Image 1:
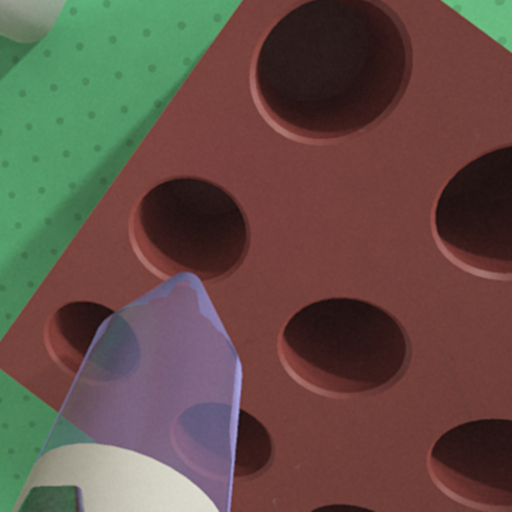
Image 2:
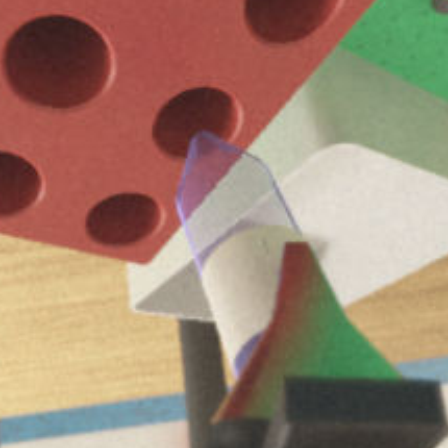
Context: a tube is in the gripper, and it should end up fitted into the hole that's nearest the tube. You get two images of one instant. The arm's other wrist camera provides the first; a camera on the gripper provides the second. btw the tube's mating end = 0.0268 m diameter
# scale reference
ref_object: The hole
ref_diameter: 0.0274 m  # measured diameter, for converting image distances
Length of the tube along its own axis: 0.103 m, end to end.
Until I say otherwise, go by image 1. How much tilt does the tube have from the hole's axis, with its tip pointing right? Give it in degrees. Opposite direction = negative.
-2
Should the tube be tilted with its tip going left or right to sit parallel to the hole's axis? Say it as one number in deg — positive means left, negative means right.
-2
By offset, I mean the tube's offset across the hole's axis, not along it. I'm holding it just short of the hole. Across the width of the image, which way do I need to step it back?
To the left.
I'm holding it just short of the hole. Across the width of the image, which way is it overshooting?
To the right.
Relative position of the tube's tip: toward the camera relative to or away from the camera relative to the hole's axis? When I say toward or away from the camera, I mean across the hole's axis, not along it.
Away
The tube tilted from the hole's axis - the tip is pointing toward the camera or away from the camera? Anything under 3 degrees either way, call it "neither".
Toward
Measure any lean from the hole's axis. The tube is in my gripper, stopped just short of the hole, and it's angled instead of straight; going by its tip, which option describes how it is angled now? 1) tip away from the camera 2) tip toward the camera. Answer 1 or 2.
2
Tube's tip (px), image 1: [186, 284]
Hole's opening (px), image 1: [187, 233]
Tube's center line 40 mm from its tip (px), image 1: [143, 441]
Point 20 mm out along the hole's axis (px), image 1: [170, 274]
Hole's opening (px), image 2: [197, 126]
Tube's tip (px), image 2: [202, 141]
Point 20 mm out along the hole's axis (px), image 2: [215, 171]
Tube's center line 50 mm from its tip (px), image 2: [254, 263]
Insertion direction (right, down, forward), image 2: [-0.27, -0.82, 0.51]
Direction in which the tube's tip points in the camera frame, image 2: [-0.27, -0.76, 0.59]
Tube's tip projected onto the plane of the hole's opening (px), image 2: [191, 111]
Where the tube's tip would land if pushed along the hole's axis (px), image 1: [195, 256]
